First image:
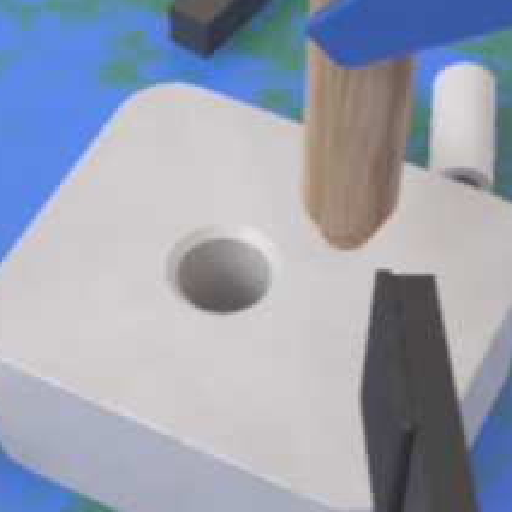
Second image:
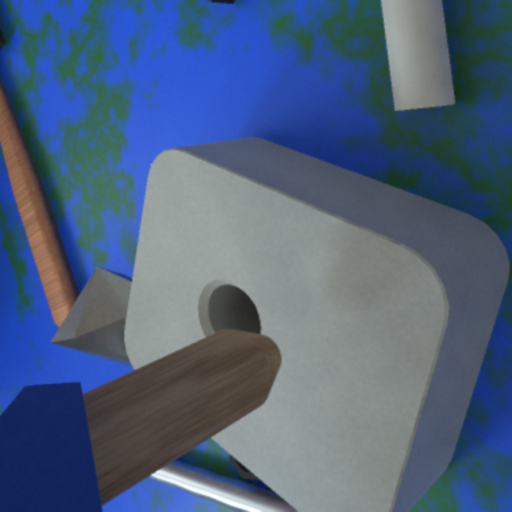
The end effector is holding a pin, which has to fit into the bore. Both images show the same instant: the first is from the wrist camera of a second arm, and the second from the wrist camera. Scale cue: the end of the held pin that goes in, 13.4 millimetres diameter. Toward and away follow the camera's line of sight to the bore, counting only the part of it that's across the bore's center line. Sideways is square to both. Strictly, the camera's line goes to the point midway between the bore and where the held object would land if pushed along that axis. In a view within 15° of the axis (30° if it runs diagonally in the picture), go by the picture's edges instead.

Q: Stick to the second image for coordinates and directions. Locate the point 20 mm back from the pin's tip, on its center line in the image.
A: (190, 394)
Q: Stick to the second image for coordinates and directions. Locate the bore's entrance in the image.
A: (228, 319)
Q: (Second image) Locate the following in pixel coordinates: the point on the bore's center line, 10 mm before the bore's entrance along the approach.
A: (197, 334)
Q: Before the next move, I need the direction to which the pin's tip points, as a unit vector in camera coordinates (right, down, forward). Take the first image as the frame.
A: [0.04, 0.56, 0.83]
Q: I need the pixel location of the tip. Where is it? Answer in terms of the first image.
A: (346, 232)
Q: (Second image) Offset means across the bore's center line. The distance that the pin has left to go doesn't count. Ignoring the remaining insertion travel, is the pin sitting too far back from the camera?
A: No.
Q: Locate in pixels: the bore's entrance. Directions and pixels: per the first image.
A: (224, 268)
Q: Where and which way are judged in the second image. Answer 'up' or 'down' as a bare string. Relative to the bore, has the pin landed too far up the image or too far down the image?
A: down
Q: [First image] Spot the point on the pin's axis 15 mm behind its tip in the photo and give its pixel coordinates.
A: (352, 159)
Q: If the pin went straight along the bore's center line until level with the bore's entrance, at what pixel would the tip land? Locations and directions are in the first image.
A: (341, 280)
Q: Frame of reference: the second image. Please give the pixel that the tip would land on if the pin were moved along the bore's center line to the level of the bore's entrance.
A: (299, 335)
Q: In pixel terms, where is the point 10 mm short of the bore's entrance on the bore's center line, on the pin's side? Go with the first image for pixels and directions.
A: (223, 224)
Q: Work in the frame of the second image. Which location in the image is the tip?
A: (265, 353)
